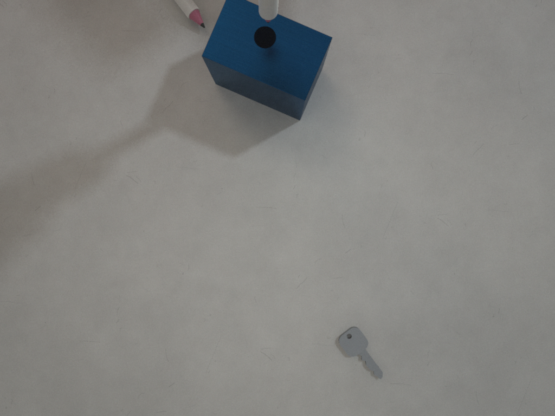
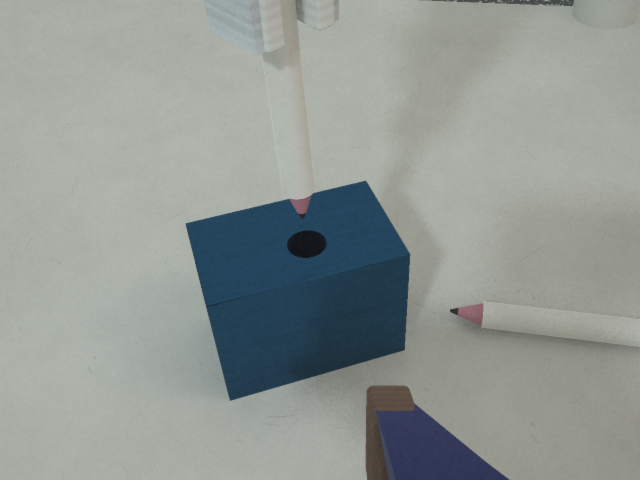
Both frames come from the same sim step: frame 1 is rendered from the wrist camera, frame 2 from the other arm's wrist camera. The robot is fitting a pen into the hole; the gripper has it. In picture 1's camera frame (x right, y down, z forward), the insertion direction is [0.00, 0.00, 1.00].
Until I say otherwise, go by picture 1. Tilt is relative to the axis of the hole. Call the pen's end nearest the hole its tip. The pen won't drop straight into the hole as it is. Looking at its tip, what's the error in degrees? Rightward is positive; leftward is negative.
-2°

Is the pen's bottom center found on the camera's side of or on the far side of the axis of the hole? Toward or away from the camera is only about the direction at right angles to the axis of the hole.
far side
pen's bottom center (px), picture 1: [268, 22]
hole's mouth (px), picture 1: [265, 37]
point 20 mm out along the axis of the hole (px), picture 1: [263, 21]
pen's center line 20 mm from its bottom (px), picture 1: [268, 3]
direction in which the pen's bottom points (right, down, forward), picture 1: [-0.04, 0.00, 1.00]
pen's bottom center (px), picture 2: [302, 217]
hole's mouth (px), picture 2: [306, 243]
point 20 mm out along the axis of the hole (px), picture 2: [302, 200]
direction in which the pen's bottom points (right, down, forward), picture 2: [0.08, 0.71, 0.70]
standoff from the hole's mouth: 1.5 cm
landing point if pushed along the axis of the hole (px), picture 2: [305, 250]
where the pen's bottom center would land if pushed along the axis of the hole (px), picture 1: [268, 33]
